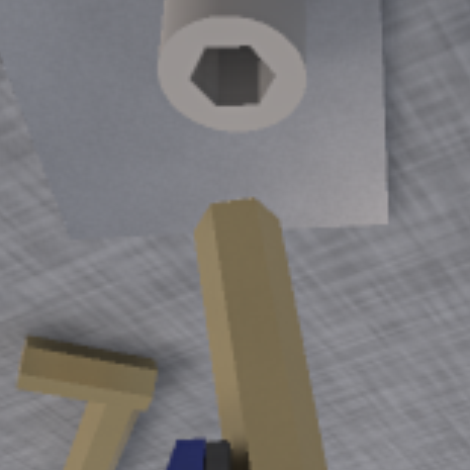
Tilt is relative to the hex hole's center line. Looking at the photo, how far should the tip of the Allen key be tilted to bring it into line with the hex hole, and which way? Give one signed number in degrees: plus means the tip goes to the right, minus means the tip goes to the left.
9°
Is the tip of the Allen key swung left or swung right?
It's swung left.
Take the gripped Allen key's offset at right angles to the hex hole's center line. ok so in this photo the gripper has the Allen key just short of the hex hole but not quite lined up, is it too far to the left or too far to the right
too far to the right
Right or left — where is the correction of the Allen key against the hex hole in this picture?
Left
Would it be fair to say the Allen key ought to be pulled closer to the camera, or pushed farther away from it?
pulled
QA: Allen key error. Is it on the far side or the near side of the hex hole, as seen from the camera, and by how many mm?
Far side, 3 mm
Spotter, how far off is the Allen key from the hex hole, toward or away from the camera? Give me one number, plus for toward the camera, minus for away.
-3 mm
